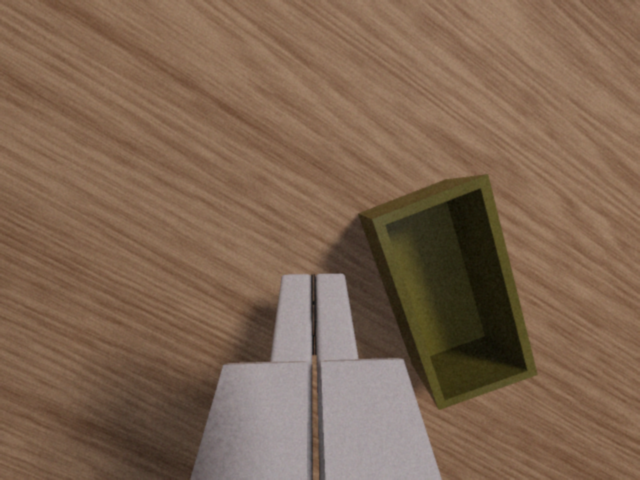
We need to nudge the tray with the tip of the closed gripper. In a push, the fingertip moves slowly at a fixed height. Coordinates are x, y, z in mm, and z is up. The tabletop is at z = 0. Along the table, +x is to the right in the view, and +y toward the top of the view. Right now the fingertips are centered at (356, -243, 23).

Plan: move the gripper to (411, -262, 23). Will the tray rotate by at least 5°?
Yes

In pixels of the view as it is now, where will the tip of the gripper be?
(431, 329)

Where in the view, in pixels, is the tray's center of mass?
(438, 286)

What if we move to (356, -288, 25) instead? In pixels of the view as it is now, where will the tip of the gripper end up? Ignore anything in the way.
(313, 385)
